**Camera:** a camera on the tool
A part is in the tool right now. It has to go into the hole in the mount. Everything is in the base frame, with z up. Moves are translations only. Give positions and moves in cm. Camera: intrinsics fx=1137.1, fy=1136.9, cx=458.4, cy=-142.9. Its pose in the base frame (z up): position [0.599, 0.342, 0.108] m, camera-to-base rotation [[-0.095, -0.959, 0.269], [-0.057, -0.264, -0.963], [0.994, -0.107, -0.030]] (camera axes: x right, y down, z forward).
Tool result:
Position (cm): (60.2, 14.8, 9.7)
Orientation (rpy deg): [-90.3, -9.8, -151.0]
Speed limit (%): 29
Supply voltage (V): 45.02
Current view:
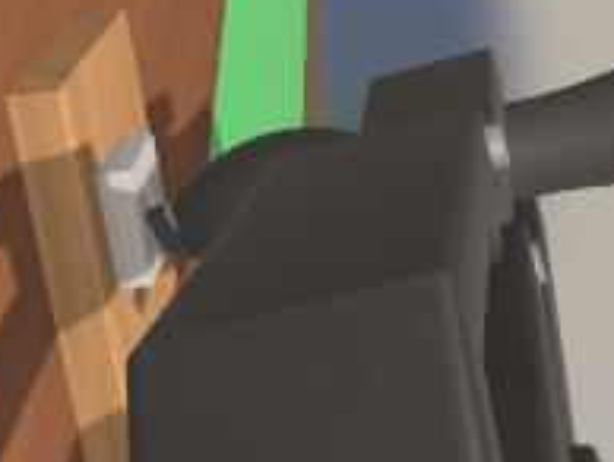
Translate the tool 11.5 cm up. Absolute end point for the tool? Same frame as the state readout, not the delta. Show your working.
Now at (60.2, 14.8, 9.7)
Move by (0.0, 0.0, 11.5)
x: 60.2 + 0.0 = 60.2
y: 14.8 + 0.0 = 14.8
z: 9.7 + 11.5 = 21.2
Final answer: (60.2, 14.8, 21.2)
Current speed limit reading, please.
29%
